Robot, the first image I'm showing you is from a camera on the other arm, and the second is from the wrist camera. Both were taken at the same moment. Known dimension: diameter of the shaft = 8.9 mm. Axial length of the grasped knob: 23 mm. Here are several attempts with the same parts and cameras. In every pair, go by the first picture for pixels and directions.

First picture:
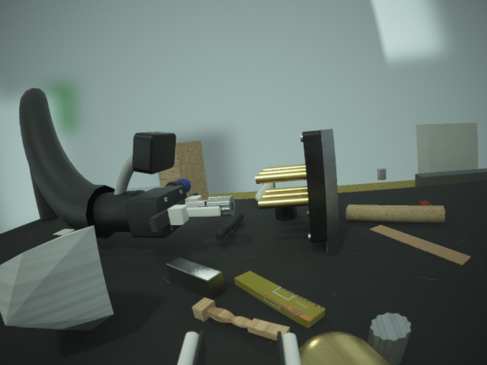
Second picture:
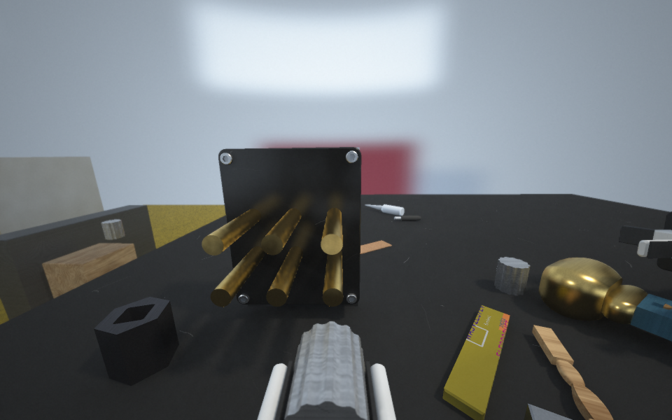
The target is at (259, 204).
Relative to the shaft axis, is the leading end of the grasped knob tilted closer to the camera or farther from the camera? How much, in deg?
0 degrees

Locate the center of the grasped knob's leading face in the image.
(232, 206)

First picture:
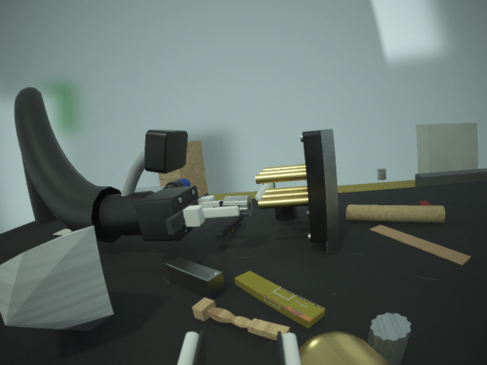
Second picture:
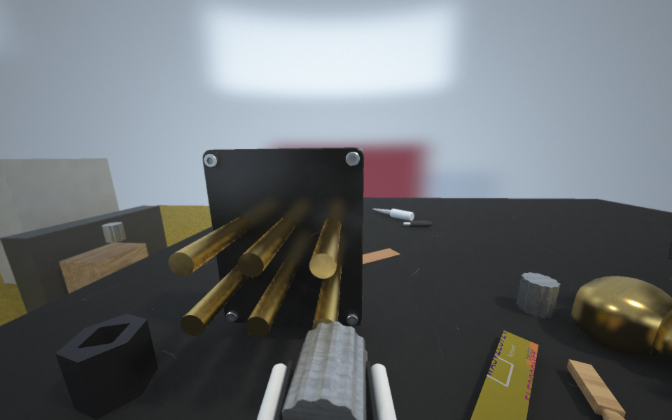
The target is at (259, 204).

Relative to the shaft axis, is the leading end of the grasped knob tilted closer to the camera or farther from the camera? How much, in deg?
closer, 3 degrees

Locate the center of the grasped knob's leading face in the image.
(249, 206)

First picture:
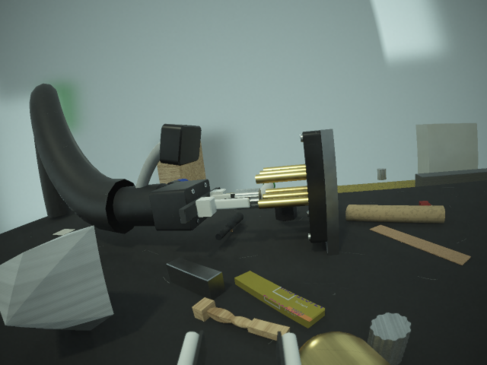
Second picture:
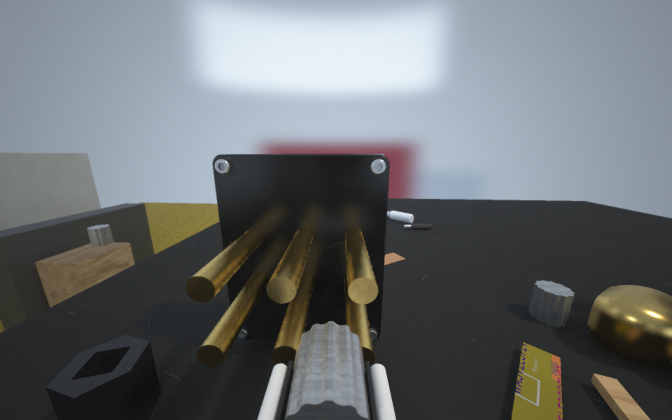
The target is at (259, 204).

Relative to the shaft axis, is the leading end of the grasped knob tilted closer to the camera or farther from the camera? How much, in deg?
farther, 1 degree

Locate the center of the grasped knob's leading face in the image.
(260, 197)
